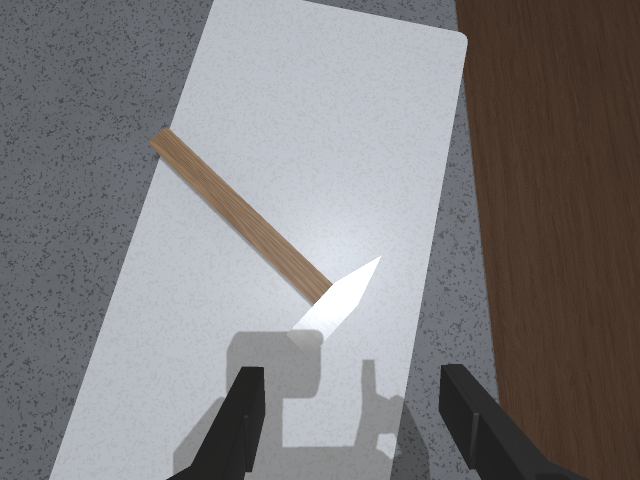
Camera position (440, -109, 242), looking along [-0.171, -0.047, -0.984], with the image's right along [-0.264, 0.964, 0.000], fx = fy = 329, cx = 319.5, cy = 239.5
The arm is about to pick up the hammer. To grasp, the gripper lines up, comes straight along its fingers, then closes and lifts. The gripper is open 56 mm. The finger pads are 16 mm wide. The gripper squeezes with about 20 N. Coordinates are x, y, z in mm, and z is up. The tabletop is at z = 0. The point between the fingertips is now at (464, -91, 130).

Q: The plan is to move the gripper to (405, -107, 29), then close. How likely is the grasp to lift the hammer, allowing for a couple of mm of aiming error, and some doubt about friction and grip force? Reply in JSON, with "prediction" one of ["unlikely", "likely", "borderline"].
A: {"prediction": "unlikely"}

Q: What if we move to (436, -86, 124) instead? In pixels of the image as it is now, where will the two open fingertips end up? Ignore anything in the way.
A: (306, 307) and (464, 305)

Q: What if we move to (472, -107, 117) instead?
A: (223, 388) and (379, 387)

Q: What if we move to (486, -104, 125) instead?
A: (211, 444) and (383, 442)

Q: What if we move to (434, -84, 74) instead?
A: (314, 301) and (425, 300)

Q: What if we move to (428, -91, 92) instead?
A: (302, 285) and (425, 283)

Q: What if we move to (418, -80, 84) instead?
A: (331, 271) and (447, 270)

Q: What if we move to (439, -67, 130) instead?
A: (359, 330) and (528, 328)
